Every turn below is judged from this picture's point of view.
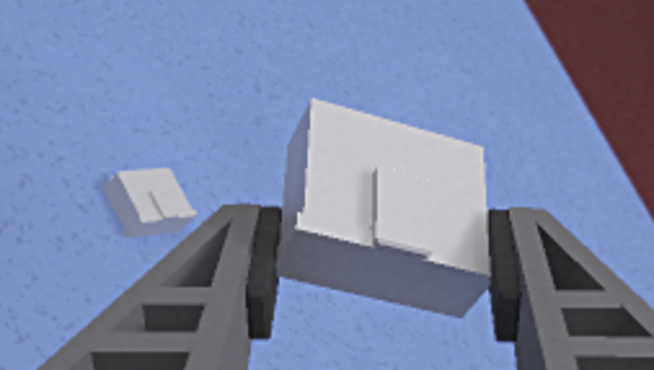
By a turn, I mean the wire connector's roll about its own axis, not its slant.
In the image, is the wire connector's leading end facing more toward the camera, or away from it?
away
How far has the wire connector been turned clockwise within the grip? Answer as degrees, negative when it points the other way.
22
